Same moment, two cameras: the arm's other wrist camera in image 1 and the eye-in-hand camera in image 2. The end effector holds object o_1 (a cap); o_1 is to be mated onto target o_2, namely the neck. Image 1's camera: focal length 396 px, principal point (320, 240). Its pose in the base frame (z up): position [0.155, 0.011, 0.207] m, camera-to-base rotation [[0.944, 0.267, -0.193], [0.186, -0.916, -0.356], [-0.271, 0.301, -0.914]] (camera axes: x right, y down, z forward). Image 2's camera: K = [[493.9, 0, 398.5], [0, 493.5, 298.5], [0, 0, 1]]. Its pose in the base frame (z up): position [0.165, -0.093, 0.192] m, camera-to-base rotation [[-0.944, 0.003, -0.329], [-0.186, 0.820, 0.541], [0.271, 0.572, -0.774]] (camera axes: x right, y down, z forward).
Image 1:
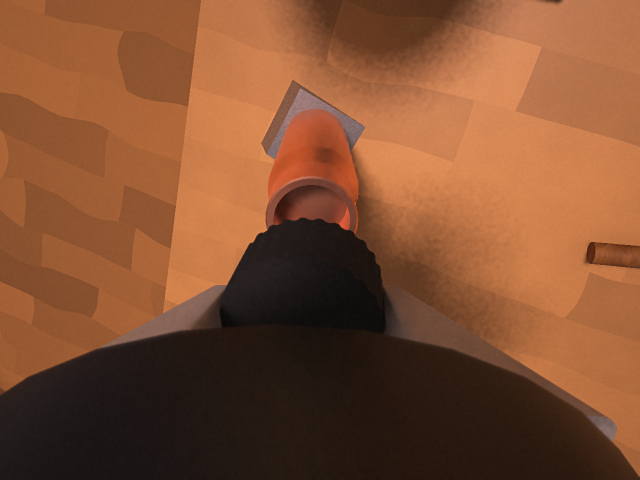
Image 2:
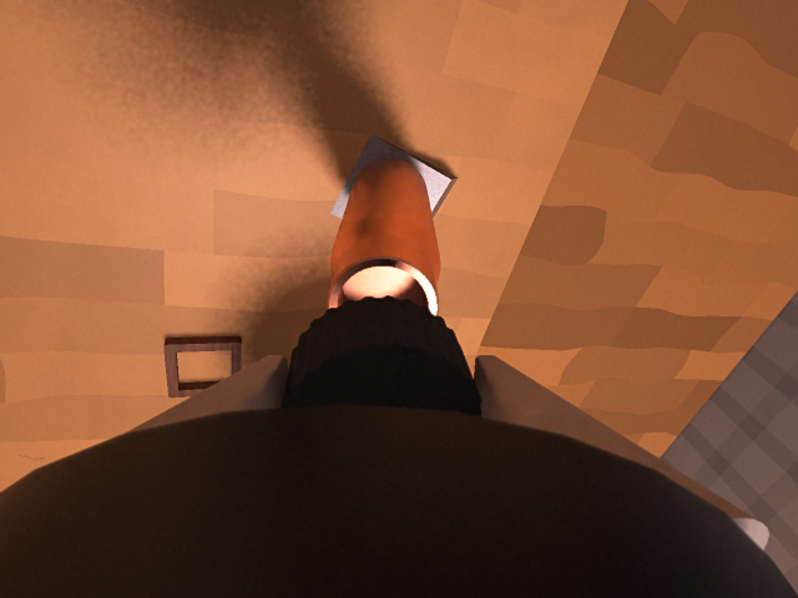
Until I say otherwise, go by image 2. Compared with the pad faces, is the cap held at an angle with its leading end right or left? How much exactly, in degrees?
left, 6°

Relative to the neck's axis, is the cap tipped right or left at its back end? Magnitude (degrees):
right, 6°

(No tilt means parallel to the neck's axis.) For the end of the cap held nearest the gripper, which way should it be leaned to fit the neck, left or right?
left

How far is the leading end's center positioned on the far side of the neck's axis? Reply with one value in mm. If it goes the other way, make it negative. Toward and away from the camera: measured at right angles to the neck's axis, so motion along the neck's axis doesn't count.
-2.0

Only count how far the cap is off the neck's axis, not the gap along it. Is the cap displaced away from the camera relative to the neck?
No

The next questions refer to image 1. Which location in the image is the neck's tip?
(311, 221)

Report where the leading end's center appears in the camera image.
(310, 282)

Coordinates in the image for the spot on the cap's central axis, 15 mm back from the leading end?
(301, 325)

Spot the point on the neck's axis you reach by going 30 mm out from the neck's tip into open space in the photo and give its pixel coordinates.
(309, 276)

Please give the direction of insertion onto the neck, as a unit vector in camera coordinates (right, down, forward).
[0.00, -0.46, 0.89]

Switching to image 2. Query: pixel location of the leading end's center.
(377, 373)

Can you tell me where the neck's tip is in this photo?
(383, 308)

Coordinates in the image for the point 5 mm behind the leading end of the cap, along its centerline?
(379, 389)

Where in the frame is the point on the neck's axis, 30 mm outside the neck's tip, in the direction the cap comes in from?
(378, 384)

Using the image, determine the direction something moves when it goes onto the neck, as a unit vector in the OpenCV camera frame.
[0.00, -0.46, 0.89]

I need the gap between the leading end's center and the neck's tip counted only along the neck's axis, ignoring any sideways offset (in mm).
29.2 mm

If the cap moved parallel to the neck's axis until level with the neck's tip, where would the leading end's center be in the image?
(382, 301)

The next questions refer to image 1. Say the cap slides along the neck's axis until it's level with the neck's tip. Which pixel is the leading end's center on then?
(312, 227)
